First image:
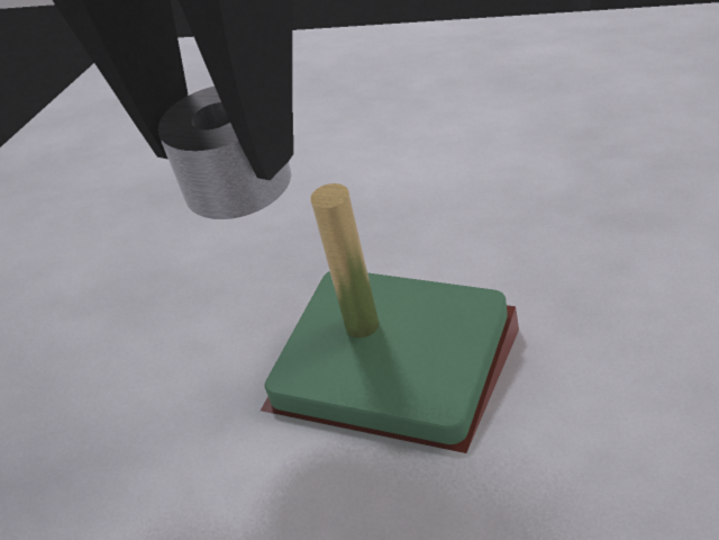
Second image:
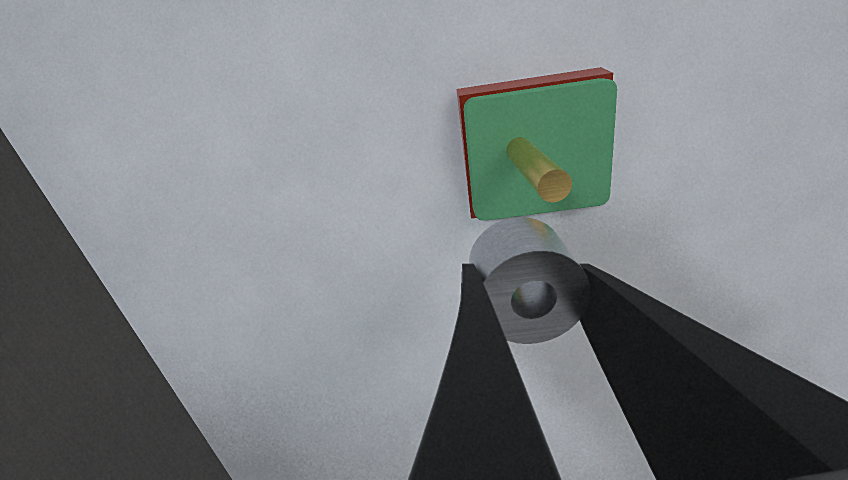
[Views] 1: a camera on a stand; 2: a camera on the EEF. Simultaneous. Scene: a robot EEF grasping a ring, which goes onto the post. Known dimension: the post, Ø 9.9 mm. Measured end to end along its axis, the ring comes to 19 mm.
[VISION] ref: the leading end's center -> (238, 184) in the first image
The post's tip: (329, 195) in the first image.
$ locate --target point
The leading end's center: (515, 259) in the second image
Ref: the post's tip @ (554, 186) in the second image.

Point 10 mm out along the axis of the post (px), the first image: (321, 163)
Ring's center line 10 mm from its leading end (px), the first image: (226, 150)
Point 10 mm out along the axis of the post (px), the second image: (566, 197)
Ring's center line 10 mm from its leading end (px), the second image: (524, 278)
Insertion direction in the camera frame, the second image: [0.00, -0.43, 0.90]
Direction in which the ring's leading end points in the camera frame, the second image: [-0.01, -0.44, 0.90]
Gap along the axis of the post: 13.7 mm
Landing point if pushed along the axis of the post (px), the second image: (506, 238)
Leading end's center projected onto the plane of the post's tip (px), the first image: (252, 227)
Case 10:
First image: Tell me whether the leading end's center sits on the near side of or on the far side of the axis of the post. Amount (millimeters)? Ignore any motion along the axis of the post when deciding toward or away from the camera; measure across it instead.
4.0 mm to the near side
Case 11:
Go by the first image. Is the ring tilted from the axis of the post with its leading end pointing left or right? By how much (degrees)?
0°
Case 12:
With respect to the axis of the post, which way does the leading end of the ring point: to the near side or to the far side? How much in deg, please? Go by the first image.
1° to the far side
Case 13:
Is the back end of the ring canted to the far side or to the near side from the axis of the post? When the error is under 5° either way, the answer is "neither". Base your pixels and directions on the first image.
neither
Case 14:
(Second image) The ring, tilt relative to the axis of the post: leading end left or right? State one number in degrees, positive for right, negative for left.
0
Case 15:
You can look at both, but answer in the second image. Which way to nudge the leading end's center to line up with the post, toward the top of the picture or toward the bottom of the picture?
Up
